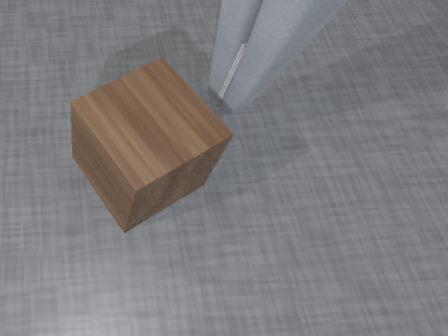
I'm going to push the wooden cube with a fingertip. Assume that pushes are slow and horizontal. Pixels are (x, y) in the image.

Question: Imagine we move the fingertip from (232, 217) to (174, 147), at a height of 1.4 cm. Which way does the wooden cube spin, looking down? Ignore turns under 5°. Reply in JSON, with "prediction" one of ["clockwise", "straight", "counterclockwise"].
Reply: {"prediction": "counterclockwise"}
